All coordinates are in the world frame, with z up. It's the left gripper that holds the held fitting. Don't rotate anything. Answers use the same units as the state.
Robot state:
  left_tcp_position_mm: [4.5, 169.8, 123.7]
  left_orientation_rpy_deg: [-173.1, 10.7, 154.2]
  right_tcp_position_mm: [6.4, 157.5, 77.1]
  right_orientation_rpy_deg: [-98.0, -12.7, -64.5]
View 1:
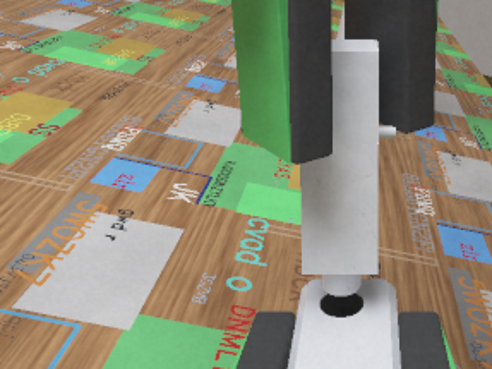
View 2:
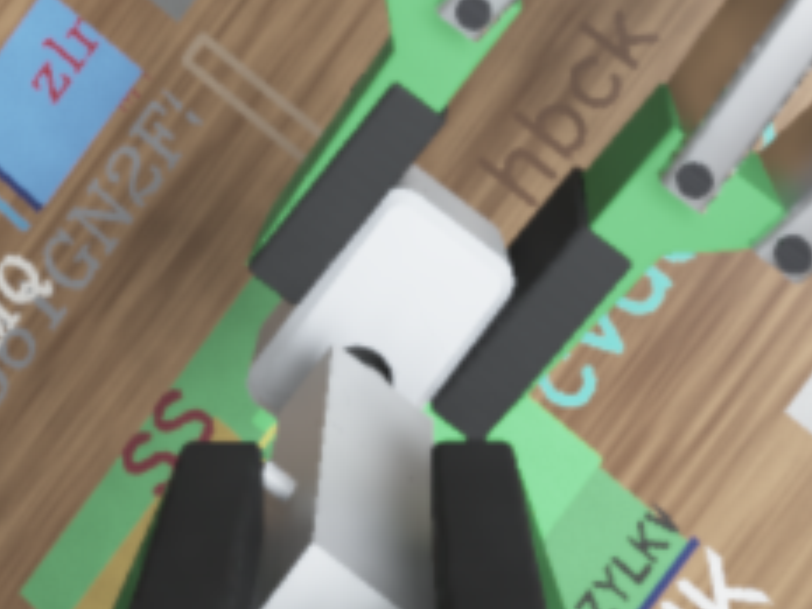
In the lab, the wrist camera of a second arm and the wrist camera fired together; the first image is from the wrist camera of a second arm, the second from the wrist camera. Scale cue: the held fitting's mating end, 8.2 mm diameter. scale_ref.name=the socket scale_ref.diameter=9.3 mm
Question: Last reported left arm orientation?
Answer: [-173.1, 10.7, 154.2]
